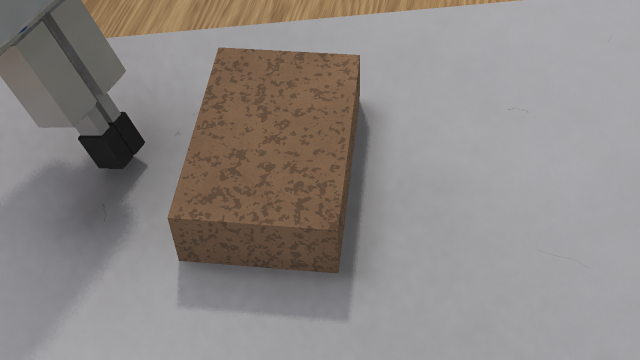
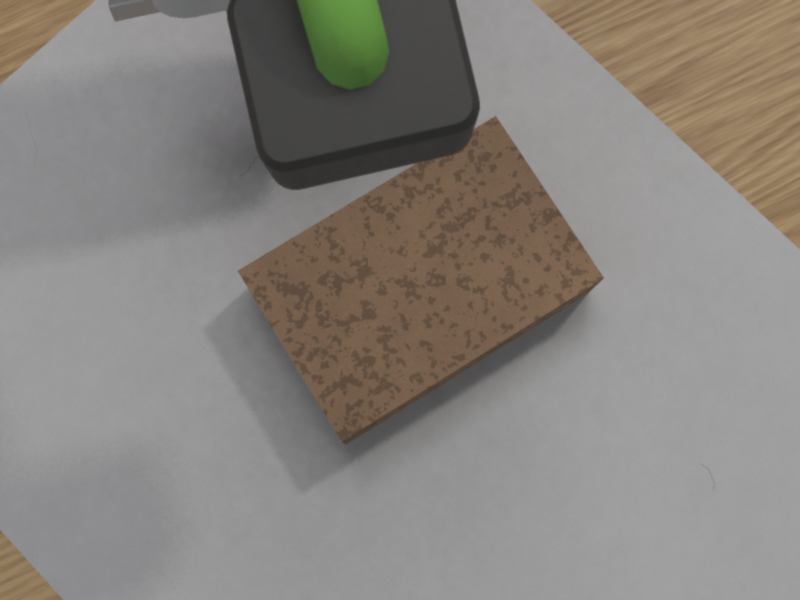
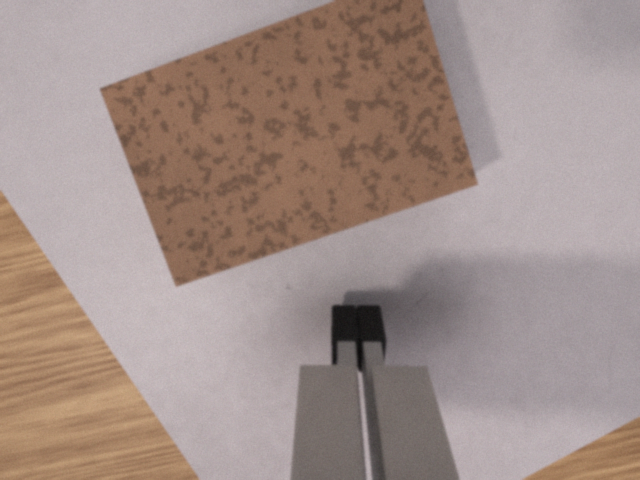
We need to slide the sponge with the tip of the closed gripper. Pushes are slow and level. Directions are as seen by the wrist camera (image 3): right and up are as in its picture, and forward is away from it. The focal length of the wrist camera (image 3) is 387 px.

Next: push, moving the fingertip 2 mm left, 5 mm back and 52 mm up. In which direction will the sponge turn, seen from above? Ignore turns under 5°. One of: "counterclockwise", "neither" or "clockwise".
counterclockwise
